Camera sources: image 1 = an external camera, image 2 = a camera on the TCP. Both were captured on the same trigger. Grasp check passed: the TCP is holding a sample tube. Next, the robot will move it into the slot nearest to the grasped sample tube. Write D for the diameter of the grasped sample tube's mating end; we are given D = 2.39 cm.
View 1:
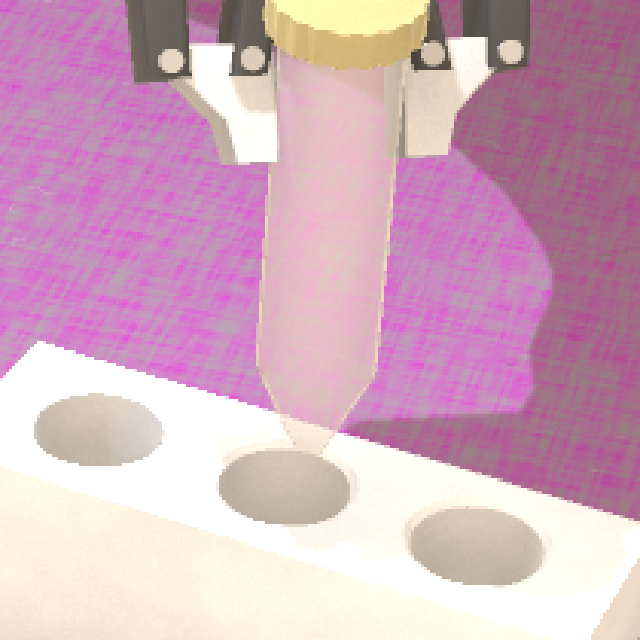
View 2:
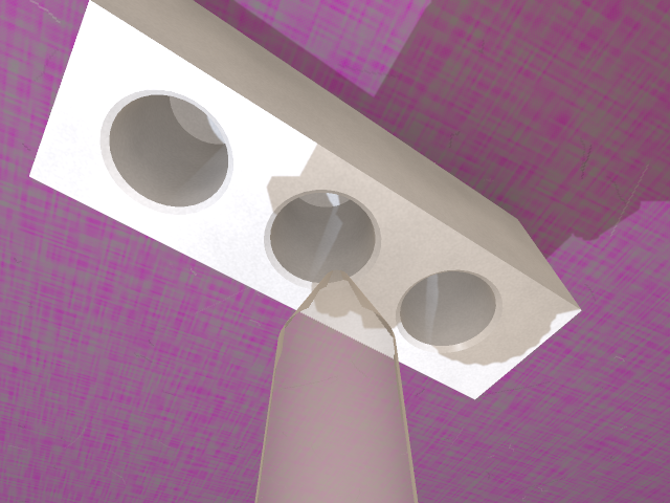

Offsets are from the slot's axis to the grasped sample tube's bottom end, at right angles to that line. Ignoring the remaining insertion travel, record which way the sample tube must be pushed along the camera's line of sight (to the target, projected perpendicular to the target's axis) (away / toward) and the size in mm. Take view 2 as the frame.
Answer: Toward, 3.5 mm

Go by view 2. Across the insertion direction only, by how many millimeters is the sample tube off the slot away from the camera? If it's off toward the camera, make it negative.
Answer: +3.5 mm

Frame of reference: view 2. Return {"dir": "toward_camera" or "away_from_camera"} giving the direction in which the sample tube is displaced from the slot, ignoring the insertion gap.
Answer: {"dir": "away_from_camera"}

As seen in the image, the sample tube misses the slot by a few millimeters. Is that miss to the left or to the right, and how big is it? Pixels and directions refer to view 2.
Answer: To the right, 3.7 mm

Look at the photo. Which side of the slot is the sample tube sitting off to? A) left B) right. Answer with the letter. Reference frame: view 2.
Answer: B

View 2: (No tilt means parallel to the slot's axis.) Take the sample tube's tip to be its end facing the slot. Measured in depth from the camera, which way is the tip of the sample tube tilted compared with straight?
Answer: Toward the camera

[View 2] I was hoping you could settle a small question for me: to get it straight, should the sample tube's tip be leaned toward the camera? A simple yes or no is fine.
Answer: No

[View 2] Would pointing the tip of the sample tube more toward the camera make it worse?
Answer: Yes
